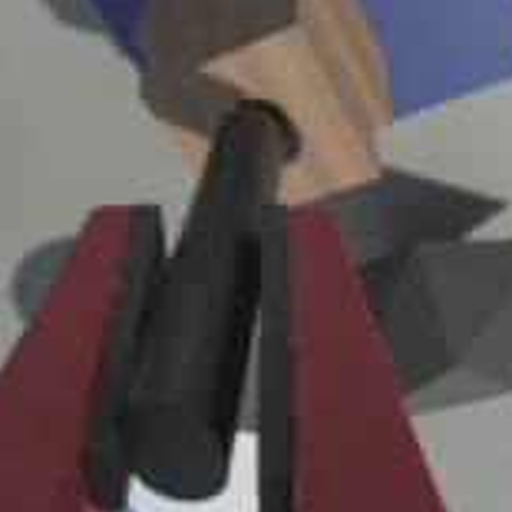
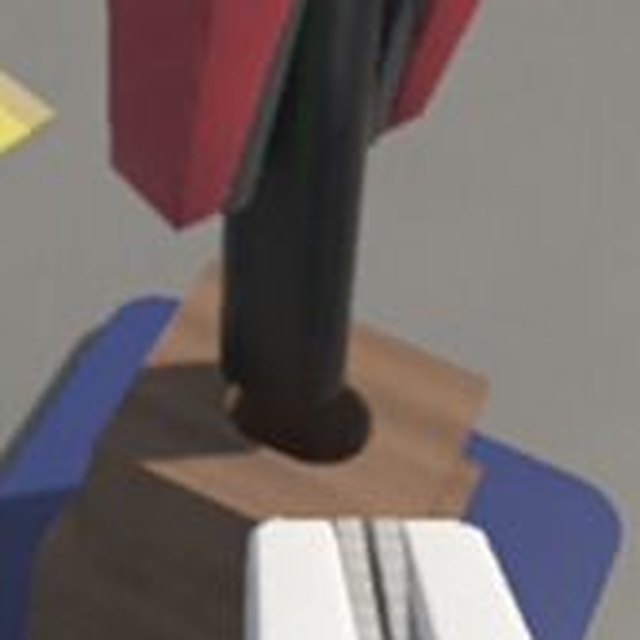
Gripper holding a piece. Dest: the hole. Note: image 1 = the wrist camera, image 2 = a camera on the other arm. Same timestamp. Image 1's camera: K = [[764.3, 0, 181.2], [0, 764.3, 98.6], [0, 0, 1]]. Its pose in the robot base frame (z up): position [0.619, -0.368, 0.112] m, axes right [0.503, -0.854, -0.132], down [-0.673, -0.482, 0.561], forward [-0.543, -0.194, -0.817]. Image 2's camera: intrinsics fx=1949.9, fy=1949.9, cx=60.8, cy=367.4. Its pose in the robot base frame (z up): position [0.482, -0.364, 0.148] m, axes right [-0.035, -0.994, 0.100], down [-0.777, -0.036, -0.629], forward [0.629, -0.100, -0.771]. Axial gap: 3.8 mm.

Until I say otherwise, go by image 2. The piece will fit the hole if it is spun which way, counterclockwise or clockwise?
counterclockwise

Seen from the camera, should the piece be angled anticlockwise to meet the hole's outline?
Yes

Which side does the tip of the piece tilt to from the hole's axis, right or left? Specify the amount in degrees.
9.0° right

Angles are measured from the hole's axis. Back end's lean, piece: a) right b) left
b

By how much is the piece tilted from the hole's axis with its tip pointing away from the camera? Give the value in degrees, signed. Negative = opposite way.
-2.0

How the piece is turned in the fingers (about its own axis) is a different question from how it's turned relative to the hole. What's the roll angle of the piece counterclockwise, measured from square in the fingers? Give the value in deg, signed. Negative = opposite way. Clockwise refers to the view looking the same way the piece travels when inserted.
19.0

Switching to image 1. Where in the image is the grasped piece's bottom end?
(251, 141)

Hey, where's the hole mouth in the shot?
(260, 135)

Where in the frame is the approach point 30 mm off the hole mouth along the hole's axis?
(244, 335)

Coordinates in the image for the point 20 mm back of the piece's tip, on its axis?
(224, 244)

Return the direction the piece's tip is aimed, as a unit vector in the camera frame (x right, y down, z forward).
[0.20, -0.43, 0.88]

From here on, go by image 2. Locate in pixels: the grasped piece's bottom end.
(281, 366)

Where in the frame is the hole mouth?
(297, 410)

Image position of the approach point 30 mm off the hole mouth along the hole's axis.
(390, 116)

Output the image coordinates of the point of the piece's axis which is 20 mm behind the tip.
(294, 155)

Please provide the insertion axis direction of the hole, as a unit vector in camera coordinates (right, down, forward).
[-0.10, 0.63, 0.77]

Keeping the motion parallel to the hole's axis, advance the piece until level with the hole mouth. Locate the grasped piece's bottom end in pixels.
(272, 398)

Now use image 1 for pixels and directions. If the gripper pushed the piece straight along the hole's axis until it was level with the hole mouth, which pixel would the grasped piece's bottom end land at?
(252, 122)

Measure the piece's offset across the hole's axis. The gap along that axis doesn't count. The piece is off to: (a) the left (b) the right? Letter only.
a

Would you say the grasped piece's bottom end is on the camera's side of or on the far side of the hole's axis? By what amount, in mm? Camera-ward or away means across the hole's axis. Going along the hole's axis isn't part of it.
1.8 mm to the camera's side

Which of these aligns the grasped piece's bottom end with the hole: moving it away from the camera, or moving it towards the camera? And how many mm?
1.8 mm away
